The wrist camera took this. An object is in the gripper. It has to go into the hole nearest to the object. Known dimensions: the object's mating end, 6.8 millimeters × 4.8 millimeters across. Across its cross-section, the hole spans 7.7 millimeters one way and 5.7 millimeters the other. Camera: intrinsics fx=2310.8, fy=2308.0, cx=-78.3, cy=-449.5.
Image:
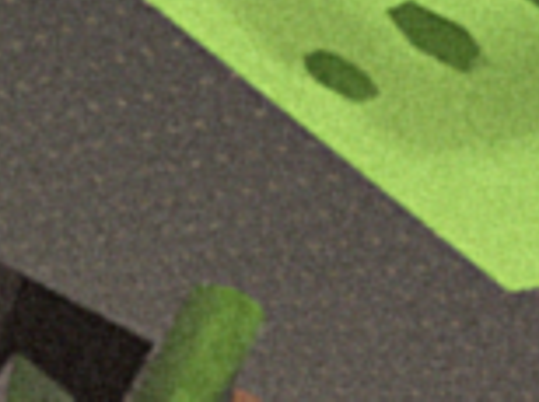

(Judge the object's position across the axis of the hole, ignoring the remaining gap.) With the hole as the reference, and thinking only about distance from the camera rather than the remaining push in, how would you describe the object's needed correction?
Further from the camera
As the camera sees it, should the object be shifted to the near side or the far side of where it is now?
the far side
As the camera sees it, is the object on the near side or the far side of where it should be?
the near side
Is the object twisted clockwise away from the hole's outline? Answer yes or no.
Yes
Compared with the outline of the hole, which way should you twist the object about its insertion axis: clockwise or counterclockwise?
Twist it counterclockwise.
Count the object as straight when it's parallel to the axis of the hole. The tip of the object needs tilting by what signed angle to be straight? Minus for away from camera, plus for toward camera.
+14.3°
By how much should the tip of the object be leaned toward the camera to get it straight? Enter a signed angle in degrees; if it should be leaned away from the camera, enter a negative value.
14.3°
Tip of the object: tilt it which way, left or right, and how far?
3.4° to the right
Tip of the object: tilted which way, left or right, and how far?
3.4° to the left
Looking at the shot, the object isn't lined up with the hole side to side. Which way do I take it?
Left
